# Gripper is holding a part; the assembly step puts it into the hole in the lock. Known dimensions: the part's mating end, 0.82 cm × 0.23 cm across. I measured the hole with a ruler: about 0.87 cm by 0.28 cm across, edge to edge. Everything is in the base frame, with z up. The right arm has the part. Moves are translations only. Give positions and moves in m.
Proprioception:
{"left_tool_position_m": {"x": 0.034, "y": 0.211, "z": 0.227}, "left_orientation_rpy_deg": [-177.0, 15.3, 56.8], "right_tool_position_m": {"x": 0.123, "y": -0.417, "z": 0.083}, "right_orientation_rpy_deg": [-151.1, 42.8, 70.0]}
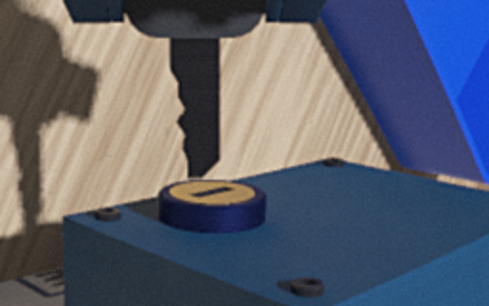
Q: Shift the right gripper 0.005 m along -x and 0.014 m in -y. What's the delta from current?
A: {"x": -0.005, "y": -0.014, "z": 0.000}
